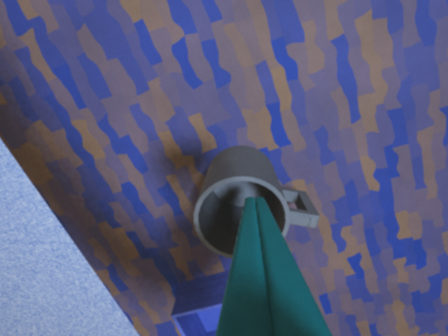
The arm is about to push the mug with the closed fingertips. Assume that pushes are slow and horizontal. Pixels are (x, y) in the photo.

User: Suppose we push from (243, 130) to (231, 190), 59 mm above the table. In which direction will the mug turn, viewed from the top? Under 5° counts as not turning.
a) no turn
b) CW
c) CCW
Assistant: c
